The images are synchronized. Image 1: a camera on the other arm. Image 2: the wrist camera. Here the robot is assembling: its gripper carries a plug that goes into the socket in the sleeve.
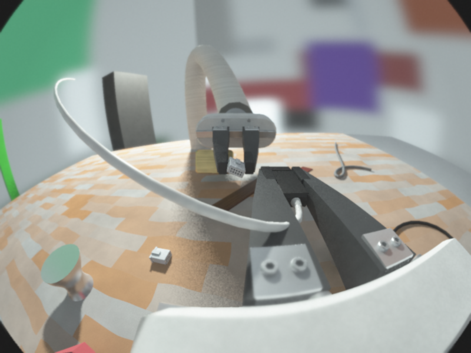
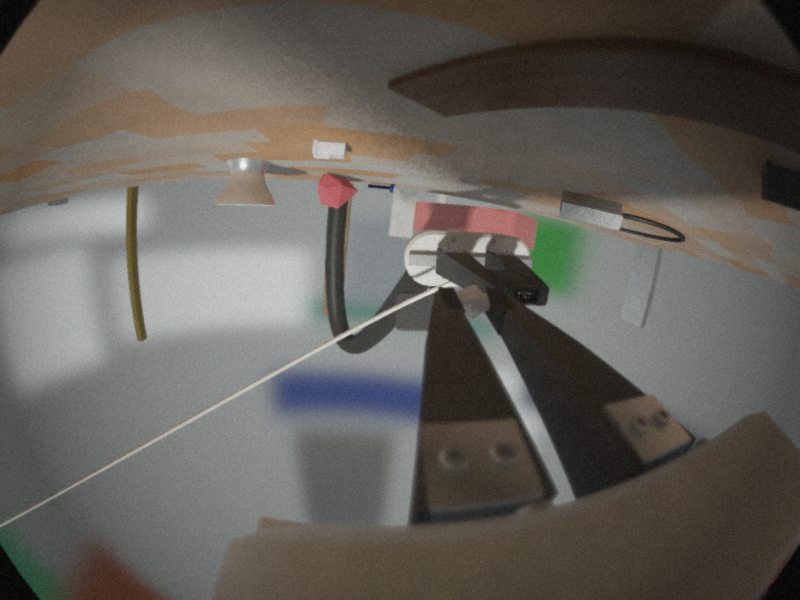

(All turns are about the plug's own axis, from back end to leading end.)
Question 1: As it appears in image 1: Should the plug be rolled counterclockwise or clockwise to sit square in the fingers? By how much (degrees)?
counterclockwise, 23°
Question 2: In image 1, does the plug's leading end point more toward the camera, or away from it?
toward
